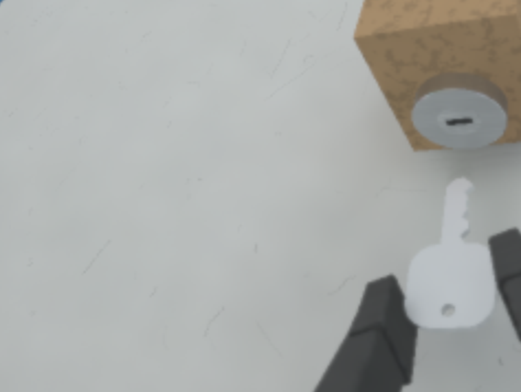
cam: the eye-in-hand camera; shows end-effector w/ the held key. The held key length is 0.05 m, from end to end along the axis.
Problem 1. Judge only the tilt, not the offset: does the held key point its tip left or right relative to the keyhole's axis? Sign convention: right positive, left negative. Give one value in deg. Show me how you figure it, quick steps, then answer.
Tip at (461, 180)
50 mm back along its center line: (448, 329)
If it were straight, that would be at (445, 329)
The difference has a component of 2.1 px right
At about 3.59 px/mm, that's 2.1 / 3.59 = 0.6 mm
Its rear end leans asin(0.6 / 50) = 1° that way, so its tip points left
Answer: -1
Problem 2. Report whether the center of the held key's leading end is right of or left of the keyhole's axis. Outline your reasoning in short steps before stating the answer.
Tip at (461, 180), keyhole at (459, 121)
Gap along the axis ≈ 21.0 mm
Pushed straight in, it lands at (466, 128)
Its miss has a component of 8.4 px right
Scale that way ≈ 2.98 px/mm
Offset = 8.4 / 2.98 = 2.8 mm
Answer: Right
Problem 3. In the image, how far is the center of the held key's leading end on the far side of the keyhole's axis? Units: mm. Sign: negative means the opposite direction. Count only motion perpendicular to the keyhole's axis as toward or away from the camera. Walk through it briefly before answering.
Tip at (461, 180), keyhole at (459, 121)
Gap along the axis ≈ 21.0 mm
Pushed straight in, it lands at (466, 128)
Its miss has a component of 5.7 px away from the camera
Scale that way ≈ 1.84 px/mm
Offset = 5.7 / 1.84 = 3.1 mm
Answer: 3.1
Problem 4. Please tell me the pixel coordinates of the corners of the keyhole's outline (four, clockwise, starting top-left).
(444, 120), (471, 117), (473, 123), (447, 125)
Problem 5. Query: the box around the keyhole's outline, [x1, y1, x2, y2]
[444, 117, 473, 125]
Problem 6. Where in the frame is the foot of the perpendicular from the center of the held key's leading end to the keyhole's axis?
(453, 173)
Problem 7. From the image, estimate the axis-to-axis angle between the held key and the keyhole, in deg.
1
